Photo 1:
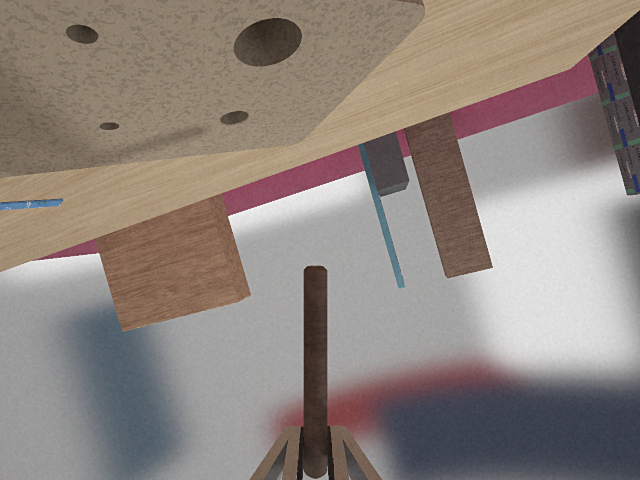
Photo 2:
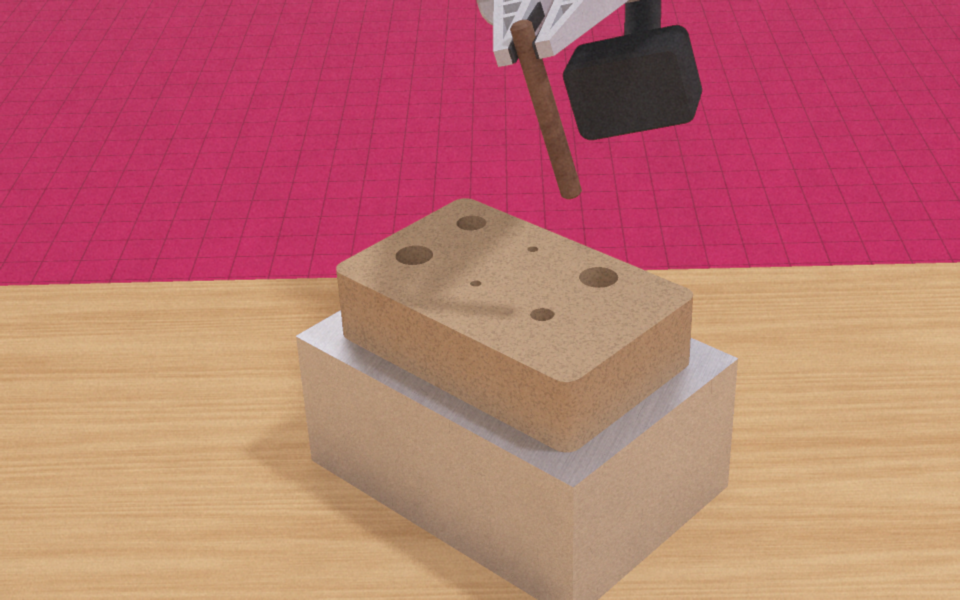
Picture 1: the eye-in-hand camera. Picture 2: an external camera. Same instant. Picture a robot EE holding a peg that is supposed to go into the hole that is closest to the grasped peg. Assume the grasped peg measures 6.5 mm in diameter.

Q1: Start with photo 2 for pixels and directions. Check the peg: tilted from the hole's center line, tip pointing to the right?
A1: Yes
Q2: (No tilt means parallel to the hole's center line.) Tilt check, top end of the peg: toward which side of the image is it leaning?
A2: Left
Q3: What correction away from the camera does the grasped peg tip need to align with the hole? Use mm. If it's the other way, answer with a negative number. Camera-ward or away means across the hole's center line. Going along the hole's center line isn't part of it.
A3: 2.3
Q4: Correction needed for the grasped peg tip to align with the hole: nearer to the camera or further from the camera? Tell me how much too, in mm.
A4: Further, 2.3 mm
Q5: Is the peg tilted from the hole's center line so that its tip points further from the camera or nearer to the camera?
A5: Nearer
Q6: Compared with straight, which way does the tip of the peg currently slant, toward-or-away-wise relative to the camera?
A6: Toward the camera
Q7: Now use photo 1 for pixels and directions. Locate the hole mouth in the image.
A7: x=234, y=118
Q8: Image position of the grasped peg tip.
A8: x=315, y=266
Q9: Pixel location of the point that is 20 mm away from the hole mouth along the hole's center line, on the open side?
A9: x=255, y=190
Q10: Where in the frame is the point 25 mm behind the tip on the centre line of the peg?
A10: x=315, y=358
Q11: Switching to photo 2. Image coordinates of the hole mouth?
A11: x=542, y=314
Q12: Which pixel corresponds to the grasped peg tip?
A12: x=572, y=195
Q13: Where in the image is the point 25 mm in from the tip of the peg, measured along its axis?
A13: x=549, y=121
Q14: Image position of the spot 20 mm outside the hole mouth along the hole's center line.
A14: x=541, y=260
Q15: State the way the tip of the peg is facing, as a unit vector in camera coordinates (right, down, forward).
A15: [0.30, 0.84, 0.45]
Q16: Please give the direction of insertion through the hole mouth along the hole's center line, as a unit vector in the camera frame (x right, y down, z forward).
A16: [0.03, 0.84, 0.54]
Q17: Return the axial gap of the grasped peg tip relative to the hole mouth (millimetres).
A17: 44.2 mm
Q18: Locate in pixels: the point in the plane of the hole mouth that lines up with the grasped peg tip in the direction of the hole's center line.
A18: x=572, y=317
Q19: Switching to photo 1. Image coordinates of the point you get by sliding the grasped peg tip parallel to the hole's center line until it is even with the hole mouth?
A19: x=269, y=108
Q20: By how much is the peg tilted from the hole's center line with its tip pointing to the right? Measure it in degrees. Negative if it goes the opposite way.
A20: 16
